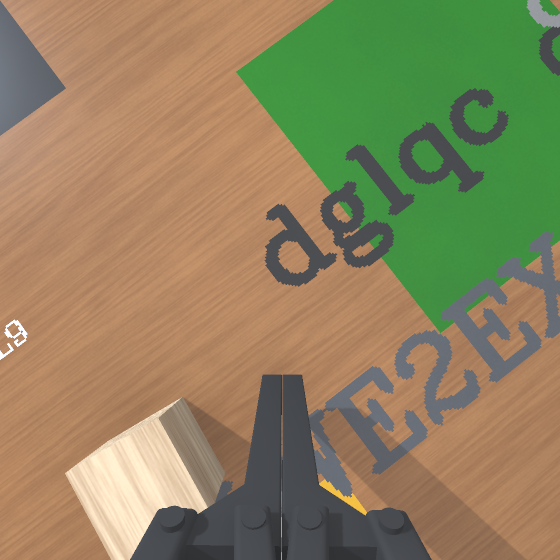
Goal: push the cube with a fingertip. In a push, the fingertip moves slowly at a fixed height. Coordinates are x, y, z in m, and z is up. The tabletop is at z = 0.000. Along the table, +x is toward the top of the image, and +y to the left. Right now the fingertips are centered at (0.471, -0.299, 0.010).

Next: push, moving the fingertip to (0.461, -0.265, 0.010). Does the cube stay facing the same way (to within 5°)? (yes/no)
no

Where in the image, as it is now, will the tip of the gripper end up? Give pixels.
(168, 421)

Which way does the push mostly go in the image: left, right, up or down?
left

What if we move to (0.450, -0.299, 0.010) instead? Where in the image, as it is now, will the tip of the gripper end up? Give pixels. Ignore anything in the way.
(282, 460)
